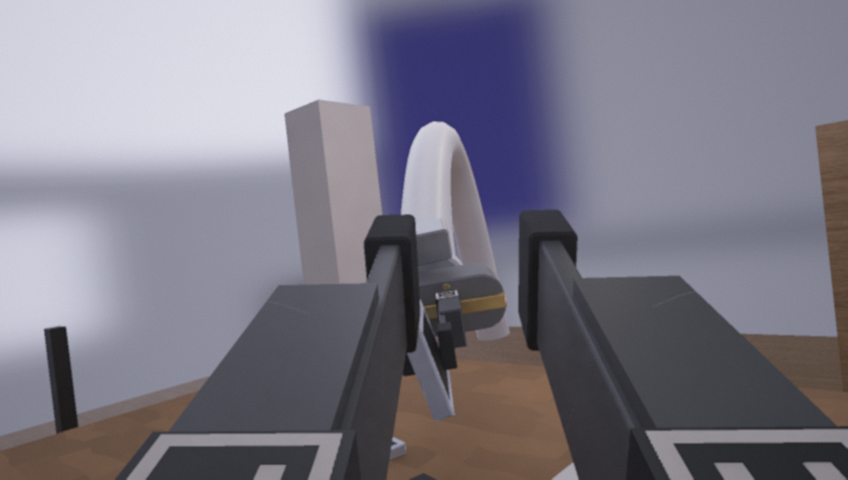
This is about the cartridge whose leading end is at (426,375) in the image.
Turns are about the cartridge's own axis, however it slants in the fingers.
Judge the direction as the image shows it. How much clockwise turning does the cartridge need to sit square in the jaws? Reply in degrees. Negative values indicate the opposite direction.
12
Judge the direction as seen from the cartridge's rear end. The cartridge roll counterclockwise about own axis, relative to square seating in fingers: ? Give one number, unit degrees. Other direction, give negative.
-12
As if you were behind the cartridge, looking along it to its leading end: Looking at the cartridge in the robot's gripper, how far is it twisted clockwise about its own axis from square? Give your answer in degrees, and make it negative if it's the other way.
12
